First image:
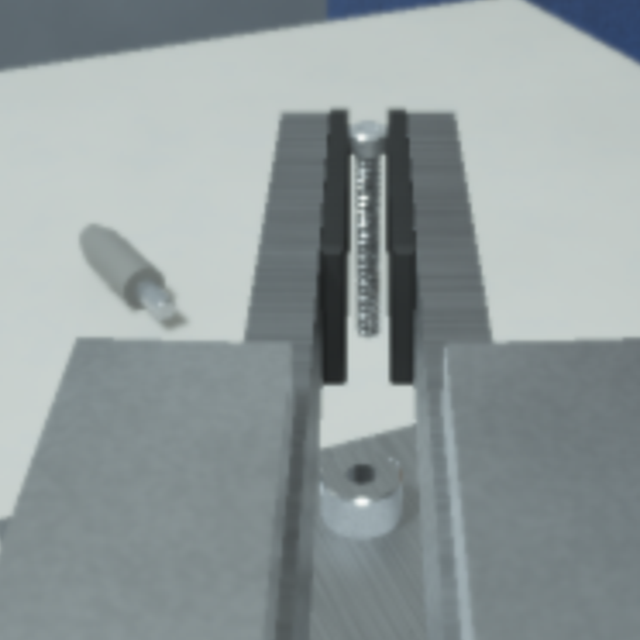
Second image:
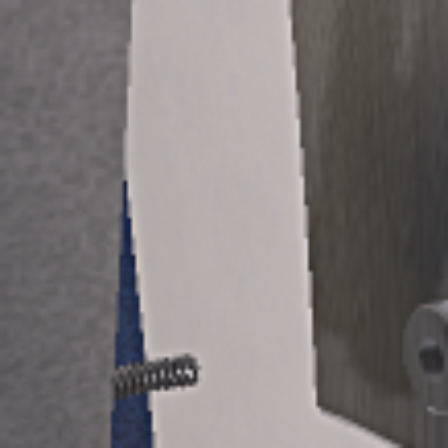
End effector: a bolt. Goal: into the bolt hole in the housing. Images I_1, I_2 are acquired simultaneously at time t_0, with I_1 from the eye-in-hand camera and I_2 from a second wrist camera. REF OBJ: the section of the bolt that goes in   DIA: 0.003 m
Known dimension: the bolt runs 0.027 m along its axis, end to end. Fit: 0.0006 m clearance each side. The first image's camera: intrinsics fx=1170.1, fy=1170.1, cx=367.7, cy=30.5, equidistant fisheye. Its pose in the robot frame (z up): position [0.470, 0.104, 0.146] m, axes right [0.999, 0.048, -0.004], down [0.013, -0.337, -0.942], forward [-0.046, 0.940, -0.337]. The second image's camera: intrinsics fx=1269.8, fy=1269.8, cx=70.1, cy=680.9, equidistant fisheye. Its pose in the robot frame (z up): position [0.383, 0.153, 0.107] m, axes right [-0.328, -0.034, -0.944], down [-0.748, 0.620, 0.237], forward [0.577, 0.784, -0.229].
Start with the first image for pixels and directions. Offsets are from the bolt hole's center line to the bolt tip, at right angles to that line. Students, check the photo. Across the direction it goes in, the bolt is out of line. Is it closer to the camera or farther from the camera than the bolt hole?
Closer

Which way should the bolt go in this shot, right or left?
It should go left.

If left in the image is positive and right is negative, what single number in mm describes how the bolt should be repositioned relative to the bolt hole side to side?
+1.0 mm
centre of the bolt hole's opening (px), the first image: [361, 474]
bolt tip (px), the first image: [368, 332]
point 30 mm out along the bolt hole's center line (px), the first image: [359, 289]
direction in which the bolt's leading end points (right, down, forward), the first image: [0.00, 0.94, 0.34]
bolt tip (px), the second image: [193, 369]
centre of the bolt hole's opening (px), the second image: [431, 359]
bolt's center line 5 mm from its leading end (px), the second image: [141, 378]
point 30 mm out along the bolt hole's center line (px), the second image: [149, 408]
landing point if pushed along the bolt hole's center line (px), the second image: [431, 331]
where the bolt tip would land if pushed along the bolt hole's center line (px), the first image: [368, 487]
